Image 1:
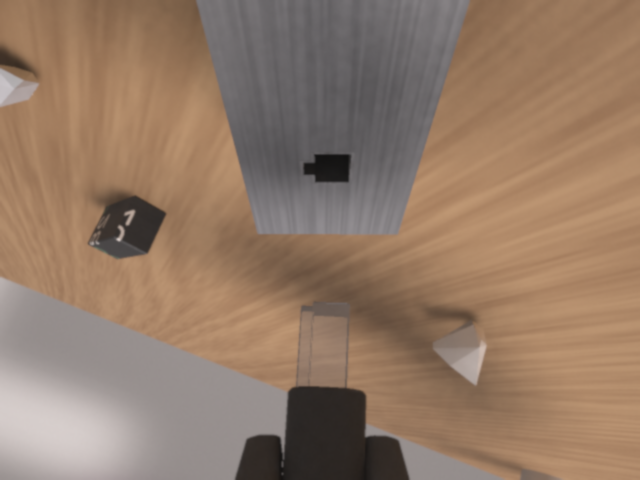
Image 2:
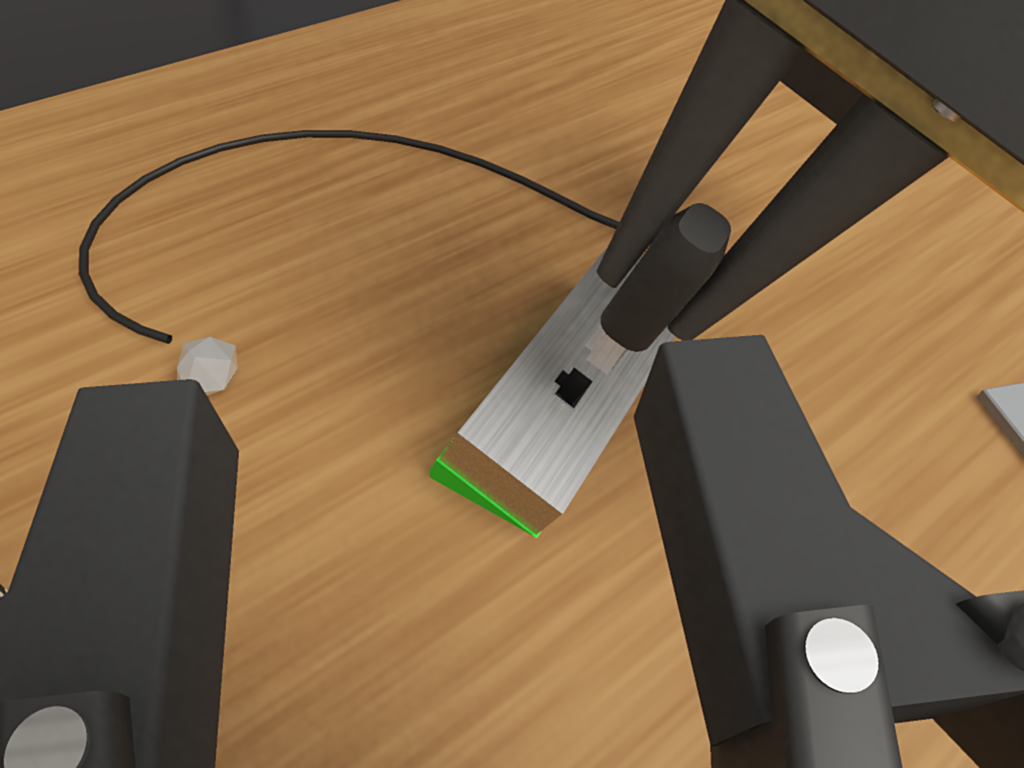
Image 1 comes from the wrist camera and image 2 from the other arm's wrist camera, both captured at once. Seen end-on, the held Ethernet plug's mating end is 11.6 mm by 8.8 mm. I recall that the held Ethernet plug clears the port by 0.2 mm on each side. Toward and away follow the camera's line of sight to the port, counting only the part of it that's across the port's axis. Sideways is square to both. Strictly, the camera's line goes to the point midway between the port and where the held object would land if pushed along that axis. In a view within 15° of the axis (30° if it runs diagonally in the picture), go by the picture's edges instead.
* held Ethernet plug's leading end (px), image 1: [330, 309]
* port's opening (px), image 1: [332, 168]
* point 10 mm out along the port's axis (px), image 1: [332, 216]
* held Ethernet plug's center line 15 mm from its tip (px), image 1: [327, 392]
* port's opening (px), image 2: [574, 387]
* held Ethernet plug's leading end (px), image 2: [606, 352]
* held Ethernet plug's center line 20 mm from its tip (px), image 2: [640, 309]
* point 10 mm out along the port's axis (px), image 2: [588, 371]
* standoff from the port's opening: 27 mm
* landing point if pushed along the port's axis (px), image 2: [565, 399]
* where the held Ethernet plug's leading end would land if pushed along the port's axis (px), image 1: [331, 180]
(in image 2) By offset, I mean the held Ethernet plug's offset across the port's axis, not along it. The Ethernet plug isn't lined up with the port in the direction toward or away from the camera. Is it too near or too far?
Too near
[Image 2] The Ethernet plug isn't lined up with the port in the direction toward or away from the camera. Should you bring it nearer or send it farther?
Farther
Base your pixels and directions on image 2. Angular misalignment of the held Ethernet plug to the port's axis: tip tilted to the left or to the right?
right
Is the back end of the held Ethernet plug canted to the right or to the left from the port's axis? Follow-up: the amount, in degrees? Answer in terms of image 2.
2° left
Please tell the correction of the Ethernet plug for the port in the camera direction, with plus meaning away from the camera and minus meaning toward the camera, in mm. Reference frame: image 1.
-5 mm
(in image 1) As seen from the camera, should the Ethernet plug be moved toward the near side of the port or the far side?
near
